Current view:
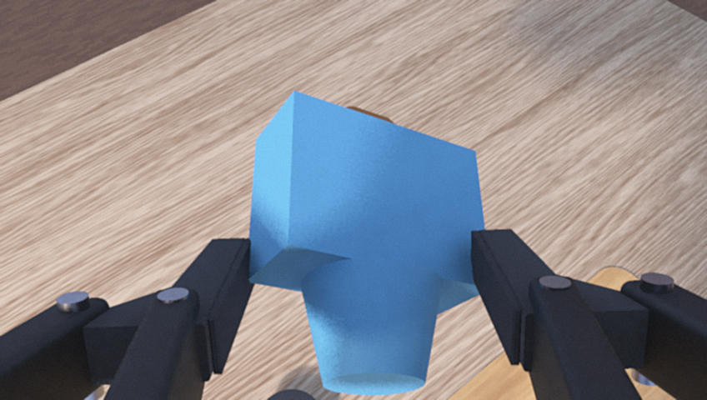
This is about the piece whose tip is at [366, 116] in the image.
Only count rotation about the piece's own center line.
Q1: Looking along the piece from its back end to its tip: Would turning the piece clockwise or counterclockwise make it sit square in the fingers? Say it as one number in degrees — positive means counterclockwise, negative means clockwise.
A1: 31
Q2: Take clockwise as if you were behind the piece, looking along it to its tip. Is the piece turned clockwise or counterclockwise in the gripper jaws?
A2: Clockwise
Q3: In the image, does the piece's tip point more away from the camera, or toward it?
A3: Away
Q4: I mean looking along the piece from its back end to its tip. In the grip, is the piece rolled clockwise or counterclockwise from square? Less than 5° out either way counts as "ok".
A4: Clockwise
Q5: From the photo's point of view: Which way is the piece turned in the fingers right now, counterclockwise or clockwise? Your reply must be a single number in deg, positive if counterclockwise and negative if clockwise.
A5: -31
